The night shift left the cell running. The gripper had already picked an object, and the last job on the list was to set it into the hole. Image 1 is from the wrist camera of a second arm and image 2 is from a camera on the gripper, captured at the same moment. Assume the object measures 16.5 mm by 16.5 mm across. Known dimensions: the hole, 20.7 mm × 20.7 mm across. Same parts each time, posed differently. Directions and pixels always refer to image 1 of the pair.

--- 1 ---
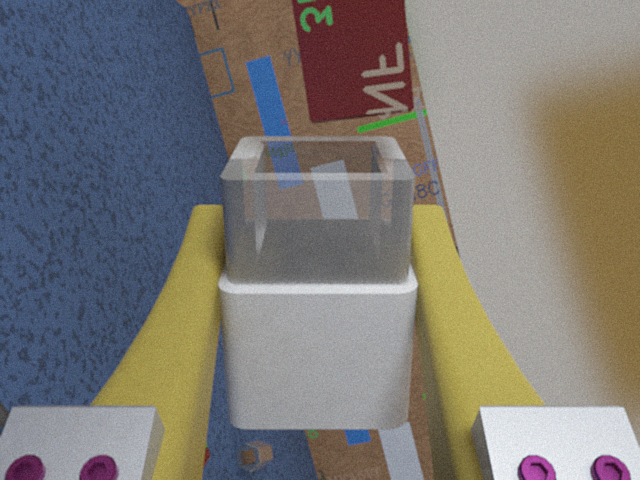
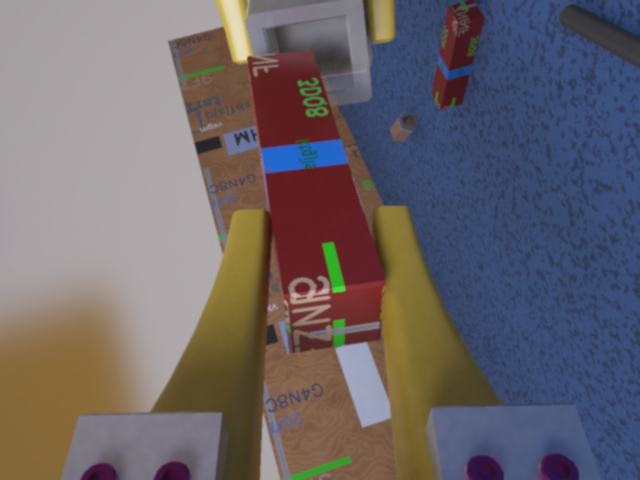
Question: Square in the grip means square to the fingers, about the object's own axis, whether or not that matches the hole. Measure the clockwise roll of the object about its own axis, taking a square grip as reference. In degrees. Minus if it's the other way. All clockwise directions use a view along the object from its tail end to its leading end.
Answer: 0
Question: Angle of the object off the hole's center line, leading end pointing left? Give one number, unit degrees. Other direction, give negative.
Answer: -9
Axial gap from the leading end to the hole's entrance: 0.81 cm

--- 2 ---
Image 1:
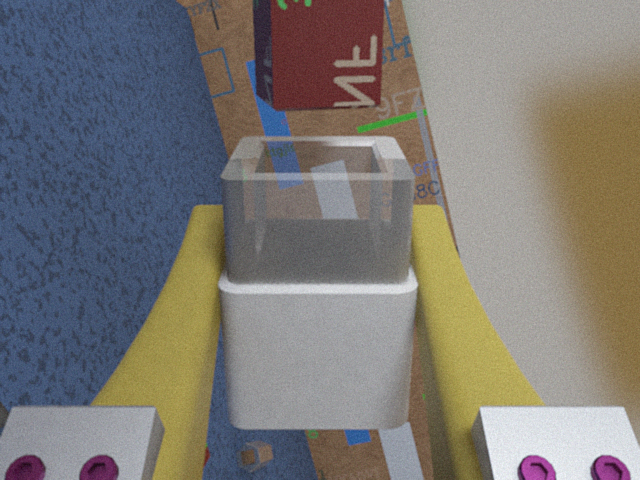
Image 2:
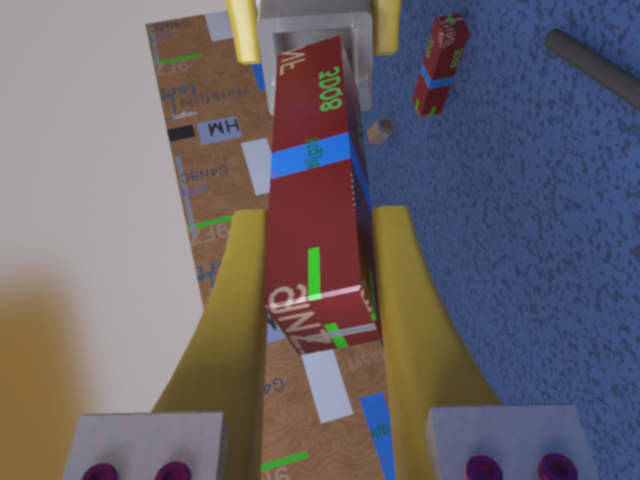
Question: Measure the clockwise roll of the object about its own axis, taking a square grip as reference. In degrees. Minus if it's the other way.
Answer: -17
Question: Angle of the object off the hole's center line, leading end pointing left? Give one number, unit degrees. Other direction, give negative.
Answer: 0
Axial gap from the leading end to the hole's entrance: 0.99 cm

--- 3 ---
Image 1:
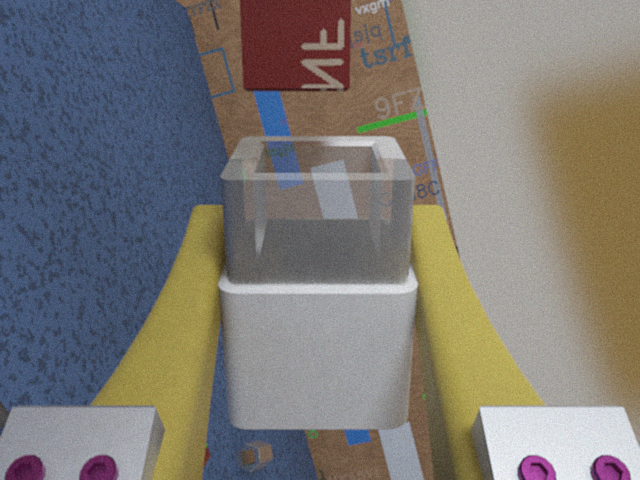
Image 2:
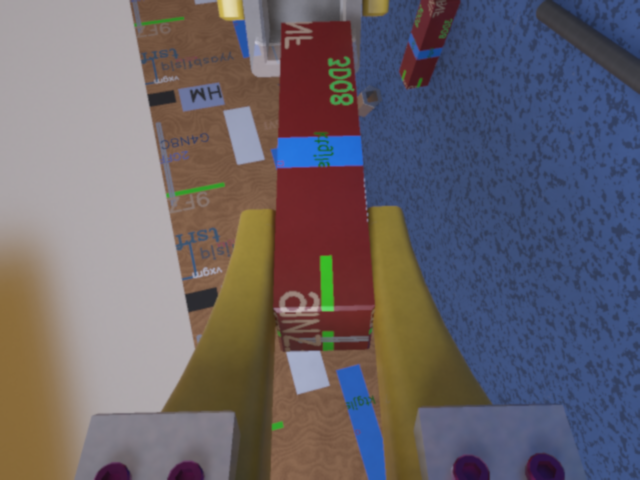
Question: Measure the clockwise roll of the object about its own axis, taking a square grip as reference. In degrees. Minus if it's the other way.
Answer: 0
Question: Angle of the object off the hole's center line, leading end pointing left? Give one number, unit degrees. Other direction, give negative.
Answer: 0
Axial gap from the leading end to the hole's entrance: 1.14 cm

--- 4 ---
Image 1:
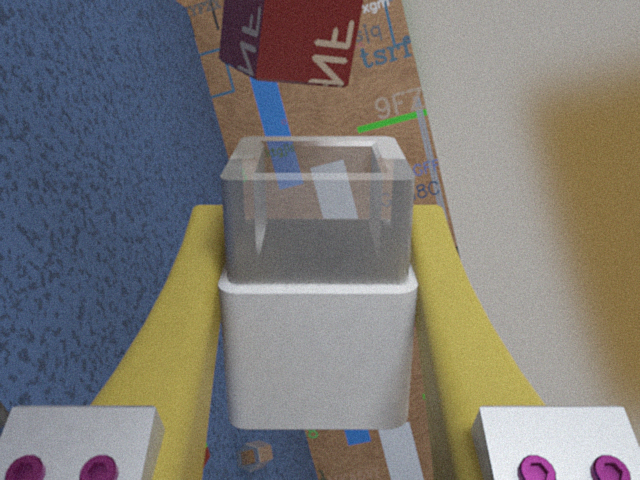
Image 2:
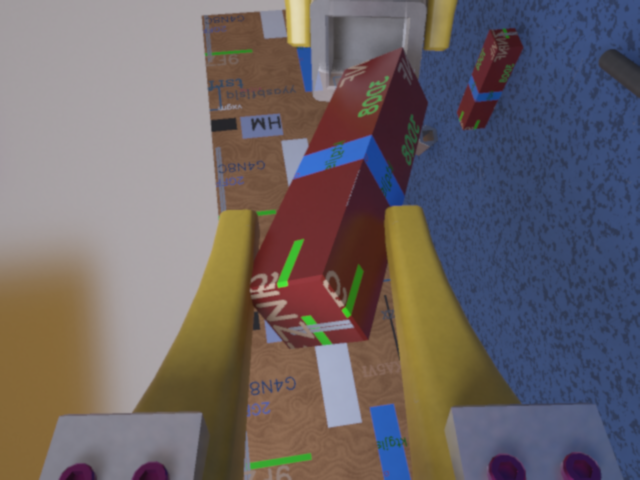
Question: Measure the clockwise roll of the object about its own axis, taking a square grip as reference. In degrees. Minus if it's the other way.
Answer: -28
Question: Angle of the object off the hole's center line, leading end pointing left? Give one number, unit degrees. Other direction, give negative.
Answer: 9
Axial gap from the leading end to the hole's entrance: 1.36 cm

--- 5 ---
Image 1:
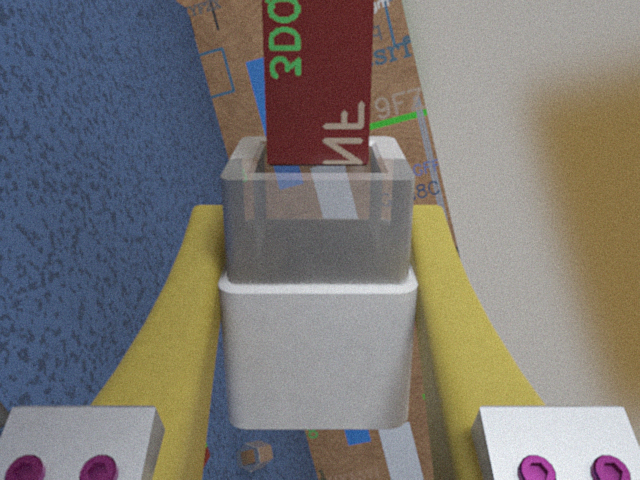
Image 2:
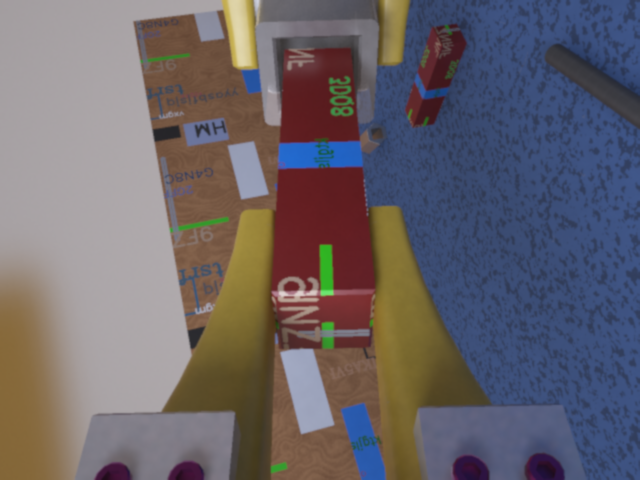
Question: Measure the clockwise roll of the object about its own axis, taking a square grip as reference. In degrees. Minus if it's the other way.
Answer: 0
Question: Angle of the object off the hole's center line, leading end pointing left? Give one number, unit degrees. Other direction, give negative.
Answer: 0
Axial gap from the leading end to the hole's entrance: 0.02 cm

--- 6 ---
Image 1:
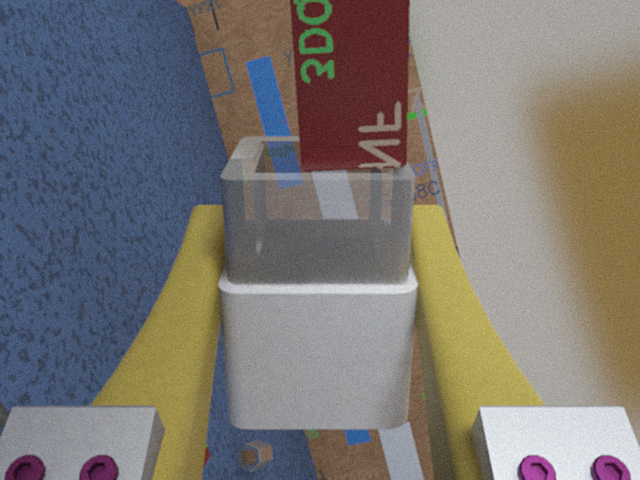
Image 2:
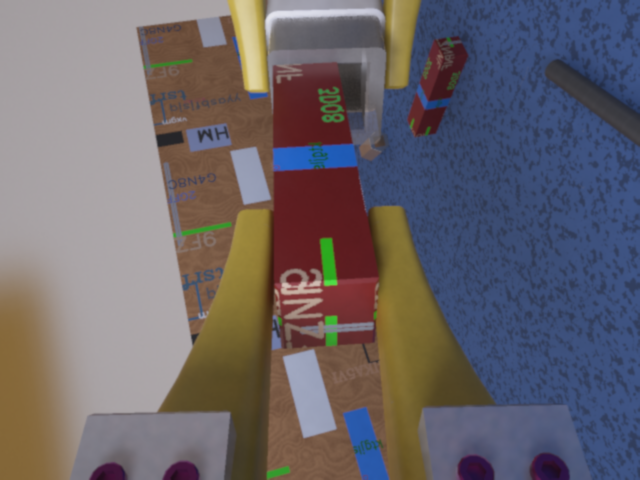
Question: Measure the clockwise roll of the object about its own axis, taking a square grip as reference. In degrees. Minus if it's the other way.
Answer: 0
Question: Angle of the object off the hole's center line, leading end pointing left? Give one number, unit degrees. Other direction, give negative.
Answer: -3
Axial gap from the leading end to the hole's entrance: 0.11 cm
